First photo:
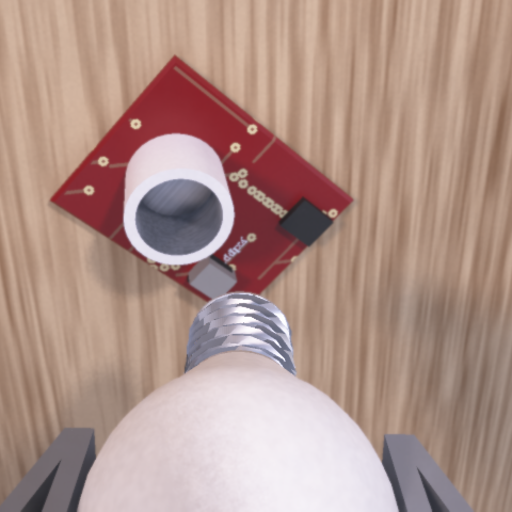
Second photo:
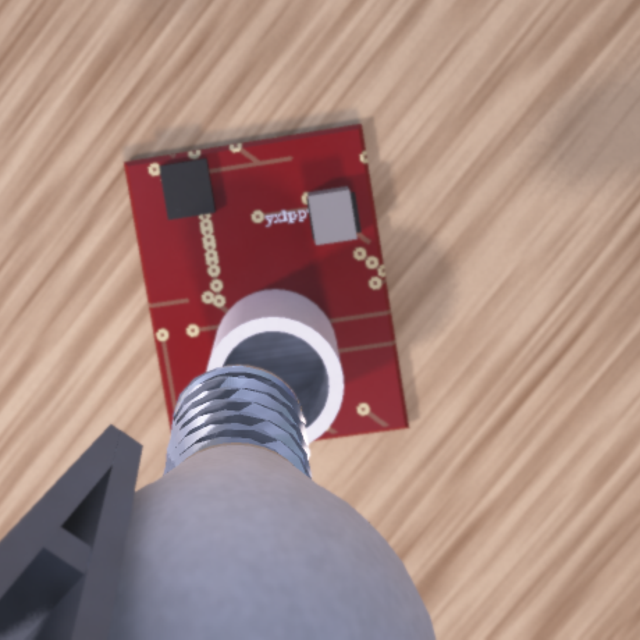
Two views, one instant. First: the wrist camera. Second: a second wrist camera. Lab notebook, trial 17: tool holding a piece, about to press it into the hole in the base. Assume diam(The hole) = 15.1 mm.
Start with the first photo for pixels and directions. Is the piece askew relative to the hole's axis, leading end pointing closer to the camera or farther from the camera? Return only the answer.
Farther
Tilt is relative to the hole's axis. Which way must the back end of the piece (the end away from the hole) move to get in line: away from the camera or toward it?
Away from the camera
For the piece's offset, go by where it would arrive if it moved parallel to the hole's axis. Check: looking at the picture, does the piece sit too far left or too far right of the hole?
Too far right
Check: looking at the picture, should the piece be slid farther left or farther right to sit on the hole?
Farther left
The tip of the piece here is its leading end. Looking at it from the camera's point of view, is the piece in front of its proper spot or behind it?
behind
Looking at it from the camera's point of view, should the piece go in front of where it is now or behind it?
front
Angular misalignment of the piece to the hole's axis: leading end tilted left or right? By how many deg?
8° right
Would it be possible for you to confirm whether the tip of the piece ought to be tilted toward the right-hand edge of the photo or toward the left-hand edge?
It ought to be tilted toward the left-hand edge.
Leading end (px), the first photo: x=240, y=334
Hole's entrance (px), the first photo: x=179, y=218
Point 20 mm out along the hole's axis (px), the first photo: x=187, y=288
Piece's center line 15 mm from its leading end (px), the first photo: x=239, y=411
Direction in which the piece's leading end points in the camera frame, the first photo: [0.02, -0.26, 0.97]
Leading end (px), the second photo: x=238, y=420
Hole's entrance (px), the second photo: x=274, y=384
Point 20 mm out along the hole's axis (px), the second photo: x=271, y=449
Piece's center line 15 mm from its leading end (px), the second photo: x=236, y=522
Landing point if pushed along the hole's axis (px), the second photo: x=250, y=339
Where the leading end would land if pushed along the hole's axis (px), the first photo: x=217, y=229
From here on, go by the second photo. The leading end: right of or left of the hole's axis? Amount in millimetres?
3.8 mm left
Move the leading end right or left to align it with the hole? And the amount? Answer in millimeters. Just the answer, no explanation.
3.8 mm right
